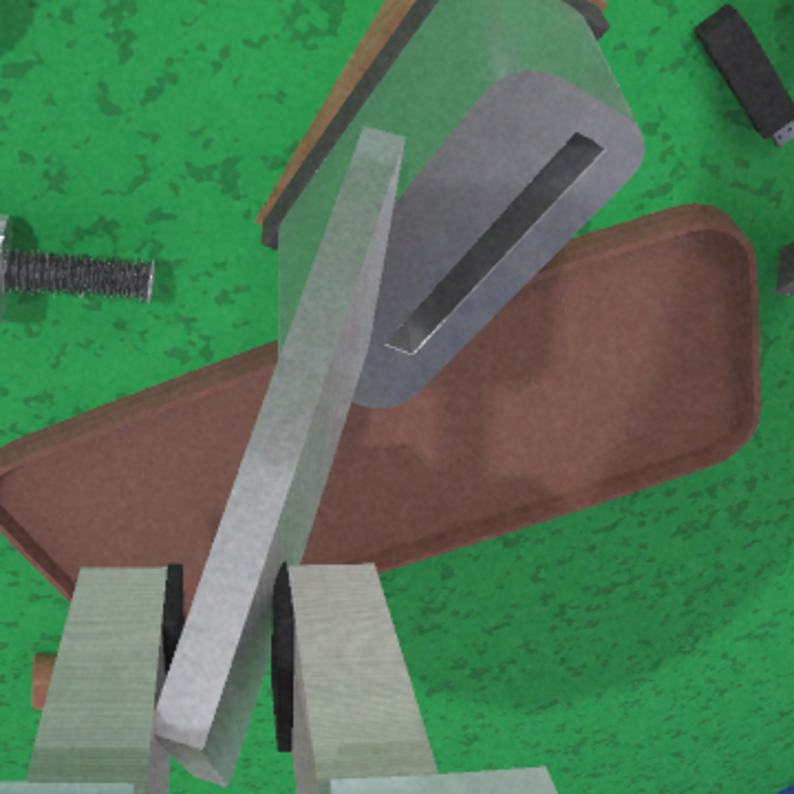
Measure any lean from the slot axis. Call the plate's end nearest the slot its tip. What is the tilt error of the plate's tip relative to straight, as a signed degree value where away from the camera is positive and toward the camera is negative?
-8°
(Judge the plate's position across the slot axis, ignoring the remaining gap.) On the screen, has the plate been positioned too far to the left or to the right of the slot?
It has been positioned too far to the left.
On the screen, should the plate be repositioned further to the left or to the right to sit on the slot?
It should be repositioned further to the right.
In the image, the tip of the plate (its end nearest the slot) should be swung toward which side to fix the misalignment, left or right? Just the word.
left
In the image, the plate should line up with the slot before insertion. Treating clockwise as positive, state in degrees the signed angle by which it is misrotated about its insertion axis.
-25°
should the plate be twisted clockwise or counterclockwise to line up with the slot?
clockwise
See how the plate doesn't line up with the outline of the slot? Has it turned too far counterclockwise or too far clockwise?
counterclockwise
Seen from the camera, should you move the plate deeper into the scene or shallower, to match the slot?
Deeper
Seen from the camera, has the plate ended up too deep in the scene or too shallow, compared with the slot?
Too shallow
